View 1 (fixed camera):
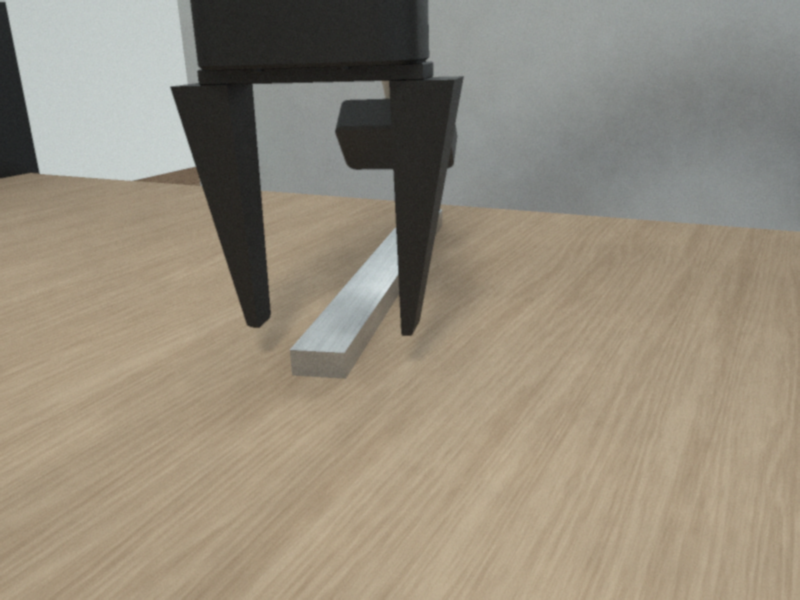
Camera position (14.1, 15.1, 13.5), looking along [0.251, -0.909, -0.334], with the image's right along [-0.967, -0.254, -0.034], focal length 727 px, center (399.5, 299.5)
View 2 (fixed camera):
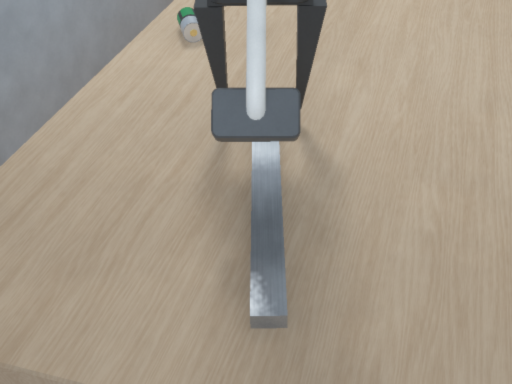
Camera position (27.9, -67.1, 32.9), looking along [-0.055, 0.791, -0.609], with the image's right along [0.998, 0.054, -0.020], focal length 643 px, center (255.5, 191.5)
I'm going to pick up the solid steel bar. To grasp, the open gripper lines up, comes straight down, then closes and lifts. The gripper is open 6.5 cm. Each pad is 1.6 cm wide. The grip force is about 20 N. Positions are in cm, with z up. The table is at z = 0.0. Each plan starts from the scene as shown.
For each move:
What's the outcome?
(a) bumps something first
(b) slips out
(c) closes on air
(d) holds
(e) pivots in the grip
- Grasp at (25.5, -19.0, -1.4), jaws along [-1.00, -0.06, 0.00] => a
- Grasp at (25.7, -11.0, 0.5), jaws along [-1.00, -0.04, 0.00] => e
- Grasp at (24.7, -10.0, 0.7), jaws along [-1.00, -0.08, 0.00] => c
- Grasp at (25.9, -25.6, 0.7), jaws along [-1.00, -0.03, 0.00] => d
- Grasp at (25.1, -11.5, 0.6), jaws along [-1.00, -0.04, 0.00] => e
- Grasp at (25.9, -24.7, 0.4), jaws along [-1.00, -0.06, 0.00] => d
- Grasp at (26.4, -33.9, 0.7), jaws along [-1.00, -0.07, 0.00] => e
